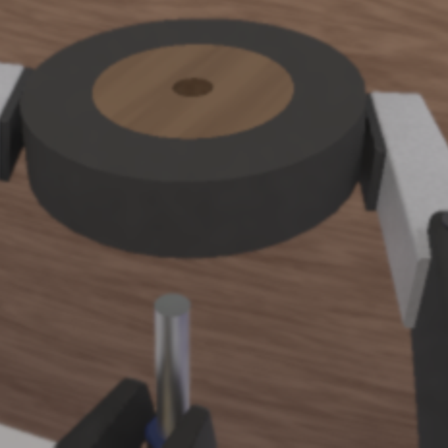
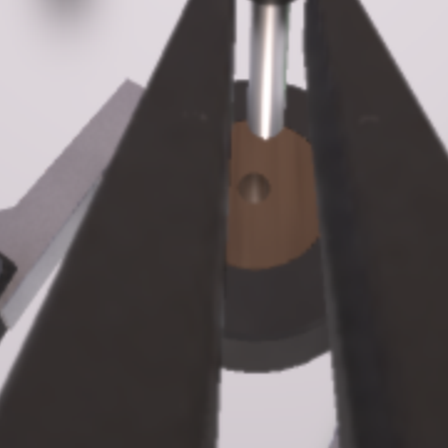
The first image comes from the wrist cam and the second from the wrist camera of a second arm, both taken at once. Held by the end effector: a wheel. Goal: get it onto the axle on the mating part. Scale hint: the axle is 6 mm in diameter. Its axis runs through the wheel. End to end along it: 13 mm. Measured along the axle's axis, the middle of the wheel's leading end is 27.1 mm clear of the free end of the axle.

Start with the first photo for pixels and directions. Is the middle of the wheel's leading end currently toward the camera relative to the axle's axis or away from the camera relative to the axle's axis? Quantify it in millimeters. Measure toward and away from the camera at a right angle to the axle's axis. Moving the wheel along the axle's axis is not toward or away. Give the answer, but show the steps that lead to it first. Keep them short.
The first photo: leading end at (194, 161), axle at (172, 305)
The second photo: leading end at (254, 187), axle at (265, 121)
Let g be the gap along the axis, d the offset away from the first photo's camera, and s the offset to the right in the first photo
s ≈ 3.6 mm
In the first photo it looks 22.5 mm out along the axis: 0.75 g + 0.66 d - 0.01 s = 22.5
In the second photo it looks 12.1 mm out along the axis: 0.58 g - 0.72 d - 0.39 s = 12.1
Solving: g = 27.2 mm, d = 3.2 mm
Final answer: Away, 3.2 mm
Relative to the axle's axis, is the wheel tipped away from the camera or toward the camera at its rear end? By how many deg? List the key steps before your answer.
If it were straight, the wheel would be seen about 57° from end-on
It's seen about 58° from end-on
Its rear end leans 58 - 57 = 1° away from the camera, so its leading end points toward the camera
Final answer: Away, 1°
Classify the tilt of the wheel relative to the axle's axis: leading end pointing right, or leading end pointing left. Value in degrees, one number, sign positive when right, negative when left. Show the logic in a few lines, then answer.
Leading end at (194, 161)
10 mm back along its center line: (193, 105)
If it were straight, that would be at (194, 105)
The difference has a component of 1.0 px left
At about 6.59 px/mm, that's 1.0 / 6.59 = 0.2 mm
Its rear end leans asin(0.2 / 10) = 1° that way, so its leading end points right
Final answer: 1
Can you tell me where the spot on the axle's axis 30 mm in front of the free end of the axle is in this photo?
(170, 156)
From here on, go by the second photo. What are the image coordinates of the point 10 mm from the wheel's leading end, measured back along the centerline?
(254, 215)
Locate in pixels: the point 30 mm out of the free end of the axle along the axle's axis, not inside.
(261, 219)
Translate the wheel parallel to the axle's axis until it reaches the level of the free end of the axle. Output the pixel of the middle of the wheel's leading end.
(256, 98)
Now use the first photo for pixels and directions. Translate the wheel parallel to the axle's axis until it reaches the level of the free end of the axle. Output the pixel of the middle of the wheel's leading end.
(193, 292)
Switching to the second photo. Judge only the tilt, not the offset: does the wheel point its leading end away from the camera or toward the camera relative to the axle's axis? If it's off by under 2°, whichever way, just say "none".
none
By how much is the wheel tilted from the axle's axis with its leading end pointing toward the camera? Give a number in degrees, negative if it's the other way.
1
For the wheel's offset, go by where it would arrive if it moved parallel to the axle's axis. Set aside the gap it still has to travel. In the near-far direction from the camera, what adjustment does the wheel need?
Move it nearer the camera.
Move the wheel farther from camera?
No
